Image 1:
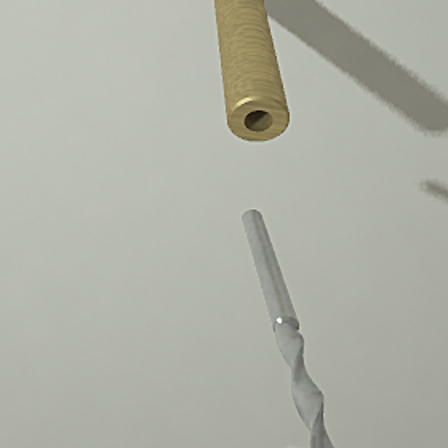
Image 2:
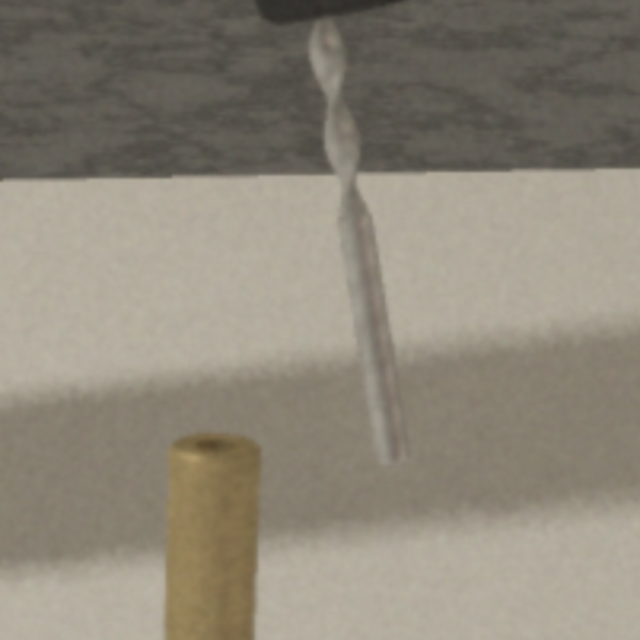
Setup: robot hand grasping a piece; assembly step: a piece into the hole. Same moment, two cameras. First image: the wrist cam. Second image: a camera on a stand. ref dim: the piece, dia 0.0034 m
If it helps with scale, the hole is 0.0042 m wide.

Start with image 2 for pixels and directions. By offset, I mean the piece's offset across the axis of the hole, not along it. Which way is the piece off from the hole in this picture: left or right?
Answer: right
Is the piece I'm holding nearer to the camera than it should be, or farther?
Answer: It's nearer than it should be.
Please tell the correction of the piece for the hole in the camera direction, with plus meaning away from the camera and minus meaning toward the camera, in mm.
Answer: +8.8 mm
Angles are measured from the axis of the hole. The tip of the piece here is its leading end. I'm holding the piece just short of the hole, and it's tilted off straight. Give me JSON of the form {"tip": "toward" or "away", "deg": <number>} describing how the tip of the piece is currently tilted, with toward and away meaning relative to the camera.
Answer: {"tip": "toward", "deg": 10}
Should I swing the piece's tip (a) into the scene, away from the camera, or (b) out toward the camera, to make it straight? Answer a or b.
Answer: a
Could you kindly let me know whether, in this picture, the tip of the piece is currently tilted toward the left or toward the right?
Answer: The tip is tilted toward the right.
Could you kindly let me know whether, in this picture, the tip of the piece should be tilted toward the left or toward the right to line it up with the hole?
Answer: The tip should be tilted toward the left.
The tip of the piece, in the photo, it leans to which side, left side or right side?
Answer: right
